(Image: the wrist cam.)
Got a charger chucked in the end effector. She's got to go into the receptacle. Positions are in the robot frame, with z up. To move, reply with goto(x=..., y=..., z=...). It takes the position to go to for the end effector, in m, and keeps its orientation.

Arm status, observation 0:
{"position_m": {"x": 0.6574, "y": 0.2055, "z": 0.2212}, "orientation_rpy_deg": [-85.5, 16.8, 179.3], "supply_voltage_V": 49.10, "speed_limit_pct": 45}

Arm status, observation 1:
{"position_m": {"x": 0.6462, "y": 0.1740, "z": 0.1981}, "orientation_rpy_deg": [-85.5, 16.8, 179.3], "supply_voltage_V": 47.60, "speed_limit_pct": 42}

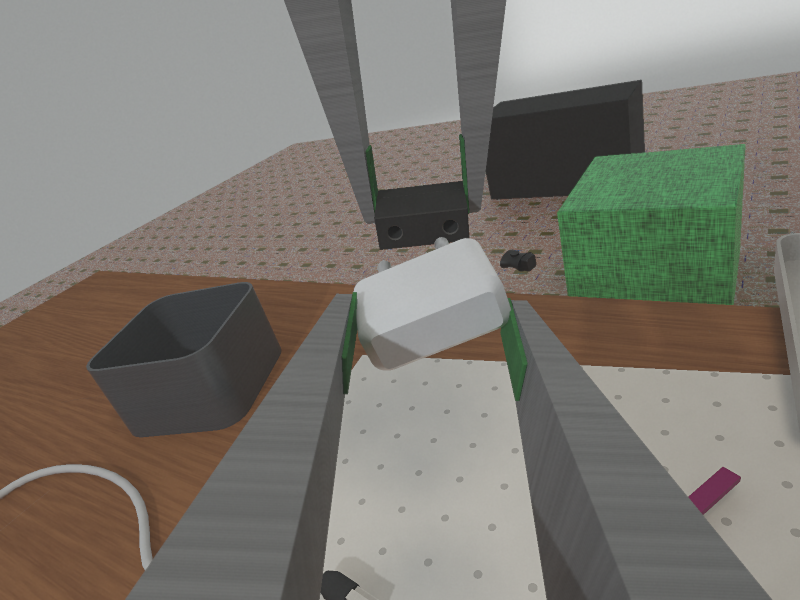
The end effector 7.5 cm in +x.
goto(x=0.7212, y=0.1740, z=0.1981)
